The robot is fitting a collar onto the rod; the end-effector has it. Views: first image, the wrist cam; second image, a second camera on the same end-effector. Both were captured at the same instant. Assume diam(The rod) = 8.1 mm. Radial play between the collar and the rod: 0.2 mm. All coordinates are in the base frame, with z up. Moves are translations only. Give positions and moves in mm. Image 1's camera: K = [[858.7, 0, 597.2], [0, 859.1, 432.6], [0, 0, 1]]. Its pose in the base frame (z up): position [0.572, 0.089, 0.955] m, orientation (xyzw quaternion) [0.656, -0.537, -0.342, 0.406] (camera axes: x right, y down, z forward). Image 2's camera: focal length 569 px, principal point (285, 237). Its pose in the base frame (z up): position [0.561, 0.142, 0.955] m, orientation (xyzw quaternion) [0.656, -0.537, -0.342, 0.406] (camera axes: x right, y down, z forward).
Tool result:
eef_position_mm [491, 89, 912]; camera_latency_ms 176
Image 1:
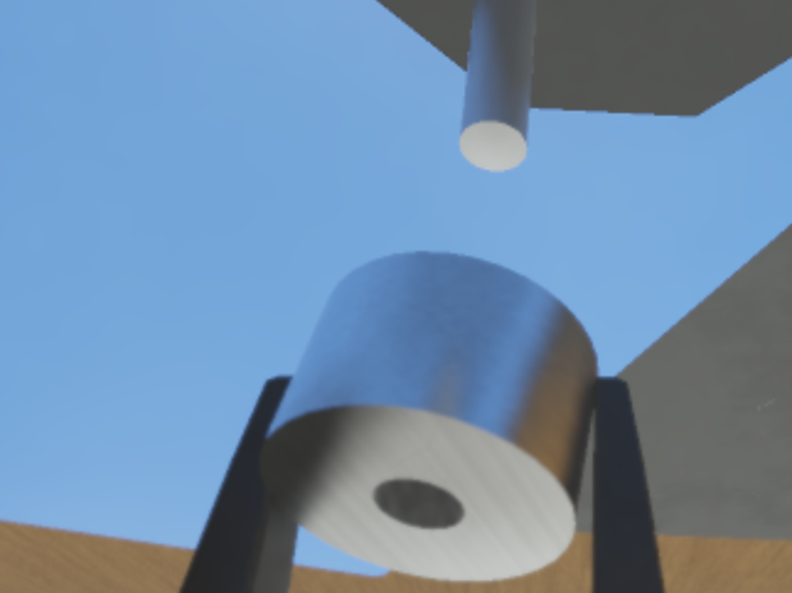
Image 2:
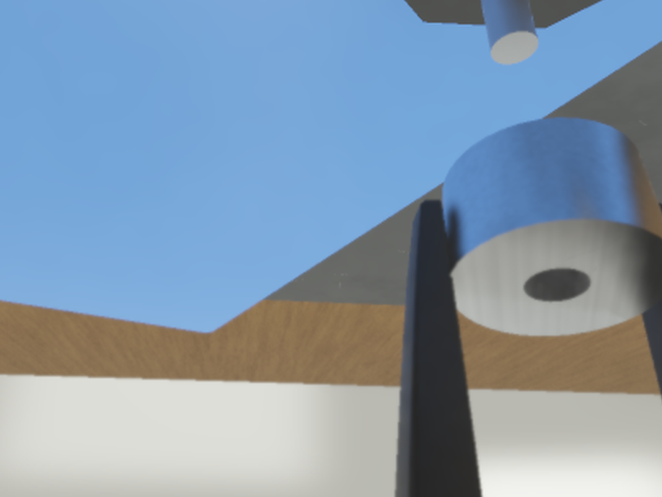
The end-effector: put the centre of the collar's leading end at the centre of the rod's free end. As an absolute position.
[491, 88, 882]
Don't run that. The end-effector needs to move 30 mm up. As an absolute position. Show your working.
Now at [491, 89, 912]
Move by [0, 0, 30]
x: 491 + 0 = 491
y: 89 + 0 = 89
z: 912 + 30 = 942
Answer: [491, 89, 942]
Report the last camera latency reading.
176 ms
